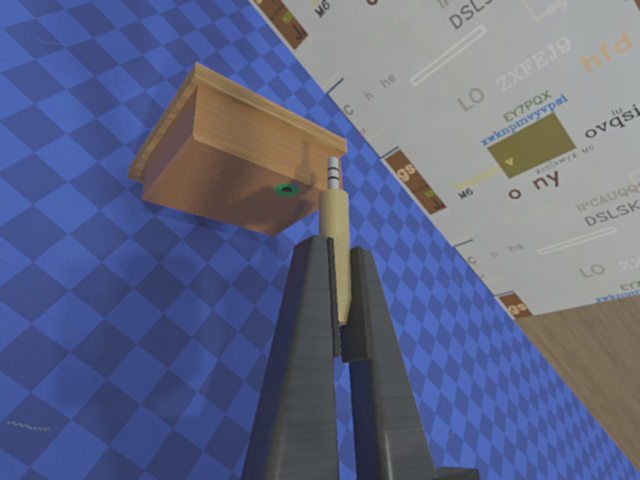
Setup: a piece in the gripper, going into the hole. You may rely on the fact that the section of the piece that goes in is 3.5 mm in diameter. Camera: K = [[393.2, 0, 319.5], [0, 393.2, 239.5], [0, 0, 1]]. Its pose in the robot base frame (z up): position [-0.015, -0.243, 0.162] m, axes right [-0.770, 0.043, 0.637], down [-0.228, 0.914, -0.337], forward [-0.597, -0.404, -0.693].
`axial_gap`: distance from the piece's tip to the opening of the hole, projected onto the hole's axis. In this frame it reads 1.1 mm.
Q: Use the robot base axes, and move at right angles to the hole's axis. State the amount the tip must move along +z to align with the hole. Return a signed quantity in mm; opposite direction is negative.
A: -25.7
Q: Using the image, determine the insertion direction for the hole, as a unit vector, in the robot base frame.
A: [0.00, -1.00, 0.00]
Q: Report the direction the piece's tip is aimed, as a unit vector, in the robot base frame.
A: [-0.04, -1.00, 0.03]
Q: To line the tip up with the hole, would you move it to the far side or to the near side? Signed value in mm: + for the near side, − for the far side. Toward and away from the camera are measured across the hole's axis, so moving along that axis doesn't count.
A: -19.9
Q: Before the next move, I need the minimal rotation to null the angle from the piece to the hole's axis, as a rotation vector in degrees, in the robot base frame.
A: [2, 0, 2]
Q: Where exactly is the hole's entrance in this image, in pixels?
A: (286, 189)
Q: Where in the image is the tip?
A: (332, 159)
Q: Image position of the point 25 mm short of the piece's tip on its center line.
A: (333, 228)
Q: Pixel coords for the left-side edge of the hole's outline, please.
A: (281, 190)
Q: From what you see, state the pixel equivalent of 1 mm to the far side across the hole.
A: 1.4
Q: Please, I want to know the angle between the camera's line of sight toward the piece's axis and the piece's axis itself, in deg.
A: 54°
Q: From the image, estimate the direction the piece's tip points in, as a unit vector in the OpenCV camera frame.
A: [0.00, -0.91, 0.41]
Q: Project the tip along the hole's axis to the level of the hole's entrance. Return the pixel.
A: (332, 156)
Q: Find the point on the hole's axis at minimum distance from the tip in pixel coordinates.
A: (286, 192)
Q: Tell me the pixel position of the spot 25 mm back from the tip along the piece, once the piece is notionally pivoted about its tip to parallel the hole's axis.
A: (337, 228)
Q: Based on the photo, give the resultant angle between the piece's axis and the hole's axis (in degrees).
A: 3°
